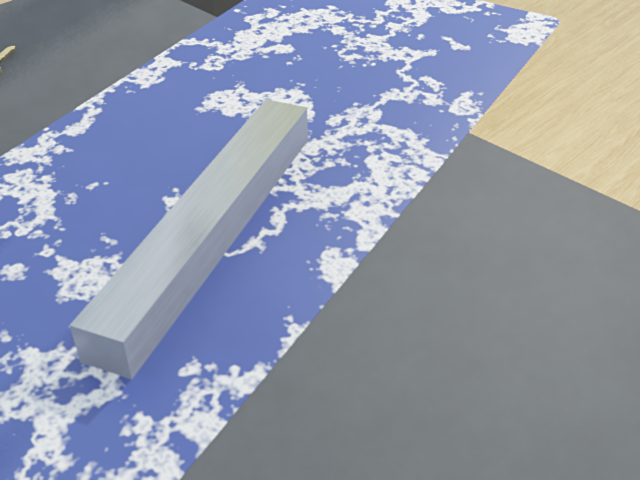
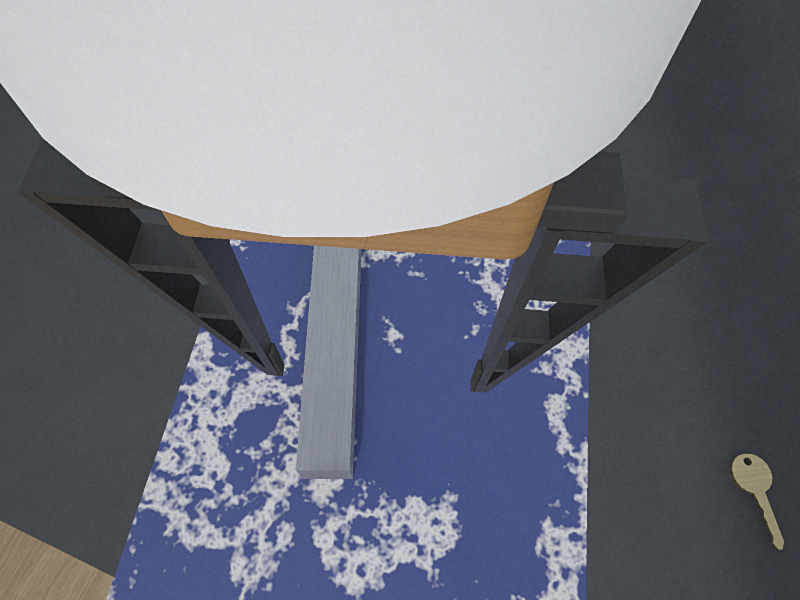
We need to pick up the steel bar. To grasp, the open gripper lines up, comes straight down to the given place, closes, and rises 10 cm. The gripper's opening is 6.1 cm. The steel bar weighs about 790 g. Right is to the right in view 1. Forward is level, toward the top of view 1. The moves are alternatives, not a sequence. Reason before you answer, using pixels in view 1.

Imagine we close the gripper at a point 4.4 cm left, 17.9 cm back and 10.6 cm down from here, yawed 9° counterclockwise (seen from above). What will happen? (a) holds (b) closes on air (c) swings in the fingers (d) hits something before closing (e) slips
Open fingertips: (20, 354) and (157, 389)
Their height above the table: 0.8 cm
Way in: clear.
Between the pads: nothing. They close 0.5 cm to the side of it.
Answer: b

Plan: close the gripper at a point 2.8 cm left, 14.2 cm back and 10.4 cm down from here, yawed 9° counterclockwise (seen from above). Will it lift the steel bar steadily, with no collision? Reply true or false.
Open fingertips: (77, 289) and (207, 317)
Their height above the table: 0.9 cm
Way in: clear.
The fingers overlap it by 1.3 cm from their tips.
Width at the pads: 2.4 cm
Once gripped, the pads press on it about 5° from head-on.
Weight: about 790 g
Center of mass: (209, 217), 6.2 cm horizontally from the middle of where it's gripped
That's more twist than the pads can resist.
Answer: false

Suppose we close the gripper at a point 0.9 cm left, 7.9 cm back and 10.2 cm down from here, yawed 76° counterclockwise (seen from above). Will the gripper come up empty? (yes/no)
Open fingertips: (154, 239) and (246, 179)
Their height above the table: 1.2 cm
Way in: a finger hits the steel bar at (243, 161).
Answer: yes

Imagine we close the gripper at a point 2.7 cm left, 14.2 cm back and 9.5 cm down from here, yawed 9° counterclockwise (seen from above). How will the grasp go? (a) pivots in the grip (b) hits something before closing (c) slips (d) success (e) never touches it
Open fingertips: (76, 274) and (208, 302)
Their height above the table: 1.8 cm
Way in: clear.
The fingers overlap it by 0.4 cm from their tips.
Width at the pads: 2.4 cm
Once gripped, the pads press on it about 5° from head-on.
Weight: about 790 g
Center of mass: (209, 217), 6.1 cm horizontally from the middle of where it's gripped
That's more twist than the pads can resist.
Answer: a

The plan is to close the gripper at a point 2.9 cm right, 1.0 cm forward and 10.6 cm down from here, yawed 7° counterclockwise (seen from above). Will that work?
Open fingertips: (237, 108) and (337, 126)
Their height above the table: 0.8 cm
Way in: clear.
Between the pads: nothing. They close 0.5 cm to the side of it.
Answer: No.

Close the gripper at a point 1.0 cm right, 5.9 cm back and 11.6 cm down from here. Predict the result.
Open fingertips: (195, 189) and (298, 221)
Their height above the table: -0.2 cm
Way in: a finger hits the table at (195, 184).
Answer: A finger hits the table on the way in.
